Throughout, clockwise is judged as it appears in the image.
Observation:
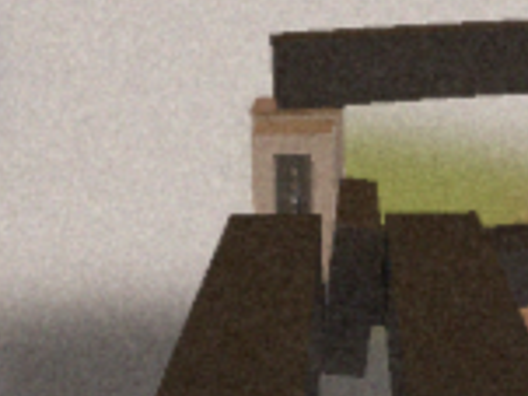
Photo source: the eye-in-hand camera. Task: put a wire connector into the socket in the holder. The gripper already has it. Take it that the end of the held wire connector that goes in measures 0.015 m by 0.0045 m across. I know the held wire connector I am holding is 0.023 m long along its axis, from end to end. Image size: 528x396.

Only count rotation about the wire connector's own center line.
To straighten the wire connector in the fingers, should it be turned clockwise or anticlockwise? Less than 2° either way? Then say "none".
Anticlockwise
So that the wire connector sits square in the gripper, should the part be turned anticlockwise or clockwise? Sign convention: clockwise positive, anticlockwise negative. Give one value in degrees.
-8
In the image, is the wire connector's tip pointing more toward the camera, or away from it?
Away
